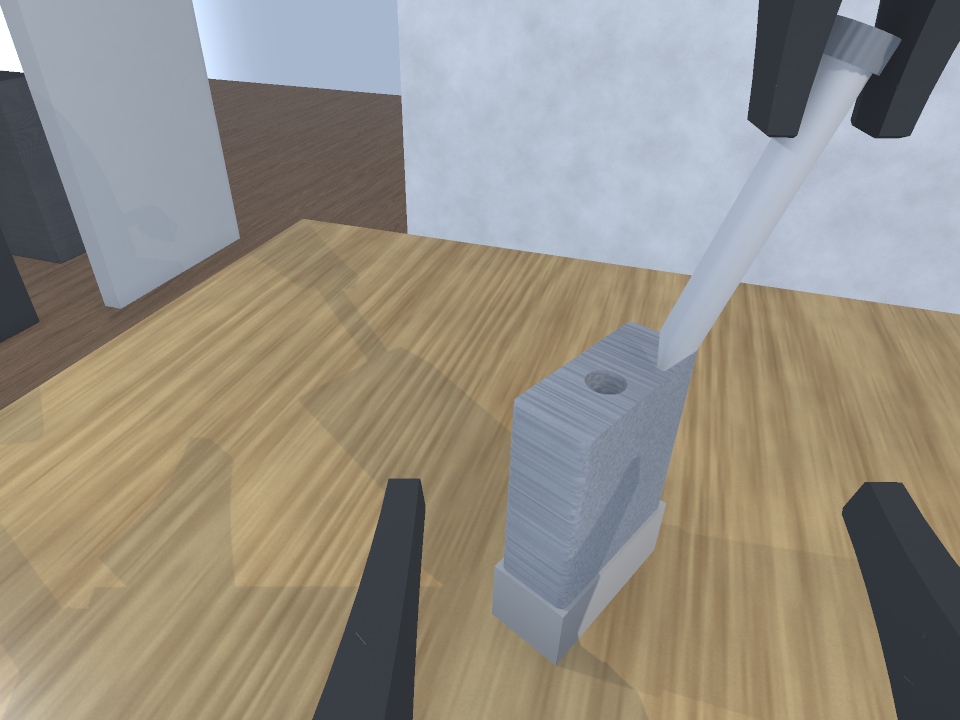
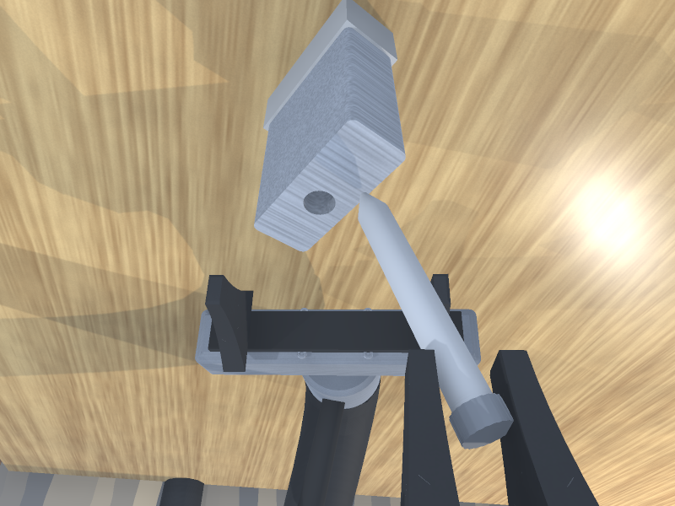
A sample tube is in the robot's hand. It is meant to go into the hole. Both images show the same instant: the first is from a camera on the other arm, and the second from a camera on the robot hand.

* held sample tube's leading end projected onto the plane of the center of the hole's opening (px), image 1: [660, 374]
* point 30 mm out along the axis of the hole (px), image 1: [622, 281]
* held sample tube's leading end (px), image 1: [661, 368]
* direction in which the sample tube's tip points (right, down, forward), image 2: [-0.30, -0.71, 0.64]
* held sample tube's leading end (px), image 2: [363, 195]
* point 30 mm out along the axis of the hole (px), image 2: [317, 267]
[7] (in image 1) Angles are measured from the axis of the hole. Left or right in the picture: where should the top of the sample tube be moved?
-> Left
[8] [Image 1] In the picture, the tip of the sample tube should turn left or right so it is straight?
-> right
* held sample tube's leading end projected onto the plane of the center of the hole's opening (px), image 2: [363, 191]
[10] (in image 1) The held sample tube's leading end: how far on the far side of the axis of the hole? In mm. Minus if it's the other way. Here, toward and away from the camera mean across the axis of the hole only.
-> +8.7
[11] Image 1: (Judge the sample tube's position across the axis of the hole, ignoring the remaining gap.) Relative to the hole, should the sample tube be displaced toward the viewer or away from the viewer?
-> Toward the viewer
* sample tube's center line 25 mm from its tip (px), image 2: [390, 246]
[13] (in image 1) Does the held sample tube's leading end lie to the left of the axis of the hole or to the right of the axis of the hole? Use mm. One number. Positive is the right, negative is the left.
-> +13.7
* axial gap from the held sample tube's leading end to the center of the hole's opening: 2.1 mm
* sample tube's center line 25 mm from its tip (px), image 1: [708, 291]
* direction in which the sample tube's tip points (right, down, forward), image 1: [-0.31, 0.78, 0.54]
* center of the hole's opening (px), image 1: [605, 382]
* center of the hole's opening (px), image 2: [319, 203]
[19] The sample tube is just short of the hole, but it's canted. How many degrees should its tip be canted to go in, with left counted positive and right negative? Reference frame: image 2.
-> -17°
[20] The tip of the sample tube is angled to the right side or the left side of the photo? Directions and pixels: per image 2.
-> It is angled to the left side.
